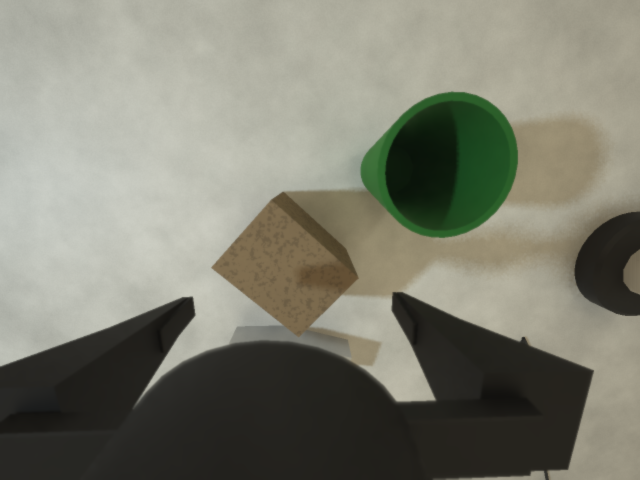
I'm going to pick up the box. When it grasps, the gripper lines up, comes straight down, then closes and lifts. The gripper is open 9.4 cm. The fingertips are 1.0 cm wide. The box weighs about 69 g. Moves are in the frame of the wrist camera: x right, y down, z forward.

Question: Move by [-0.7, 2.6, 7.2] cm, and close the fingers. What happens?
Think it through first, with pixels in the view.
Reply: Open fingertips: [229, 317] and [357, 314]
Their height above the table: 4.4 cm
Way in: clear.
The fingers overlap it by 2.4 cm from their tips.
They meet a corner or a slope.
That's too steep for friction to hold.
Answer: It slips out as the fingers close.

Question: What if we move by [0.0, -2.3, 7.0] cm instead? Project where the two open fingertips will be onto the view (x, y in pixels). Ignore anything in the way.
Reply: [237, 251] and [367, 248]

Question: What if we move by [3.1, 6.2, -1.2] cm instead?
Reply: [254, 455] and [469, 447]

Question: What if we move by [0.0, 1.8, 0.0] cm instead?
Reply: [194, 342] and [391, 337]

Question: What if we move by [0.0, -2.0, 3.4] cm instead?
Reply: [220, 258] and [377, 255]

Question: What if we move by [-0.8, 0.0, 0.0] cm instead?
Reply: [178, 305] and [375, 301]

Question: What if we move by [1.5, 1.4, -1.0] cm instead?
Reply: [217, 344] and [430, 338]
